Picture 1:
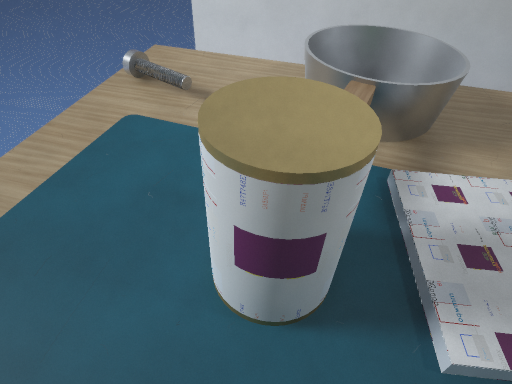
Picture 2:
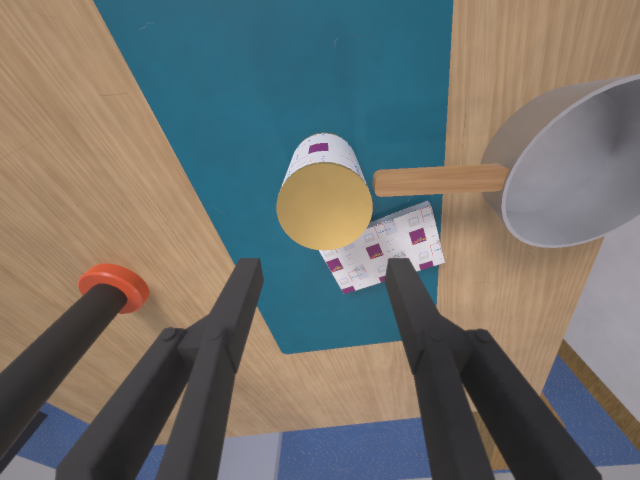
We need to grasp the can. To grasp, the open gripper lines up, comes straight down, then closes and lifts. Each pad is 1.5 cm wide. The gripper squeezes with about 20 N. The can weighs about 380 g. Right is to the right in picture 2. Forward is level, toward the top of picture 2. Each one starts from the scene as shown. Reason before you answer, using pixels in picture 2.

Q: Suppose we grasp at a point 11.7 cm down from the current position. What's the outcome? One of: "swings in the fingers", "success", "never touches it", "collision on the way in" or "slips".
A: Open fingertips: (289, 183) and (358, 183)
Their height above the table: 7.1 cm
Way in: a finger hits the can at (281, 192).
Answer: collision on the way in

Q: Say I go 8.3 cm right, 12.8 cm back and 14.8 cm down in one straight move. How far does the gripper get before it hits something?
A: Path of the gripper's tip: (323, 270) to (387, 271)
Height above the table: 18.8 cm to 4.0 cm
Nothing is in the way.
Answer: All the way

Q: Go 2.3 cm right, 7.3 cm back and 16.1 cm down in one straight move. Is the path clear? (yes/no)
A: Path of the gripper's tip: (323, 270) to (342, 228)
Height above the table: 18.8 cm to 2.7 cm
After 8.7 cm, a finger hits the can at (288, 233).
Answer: no
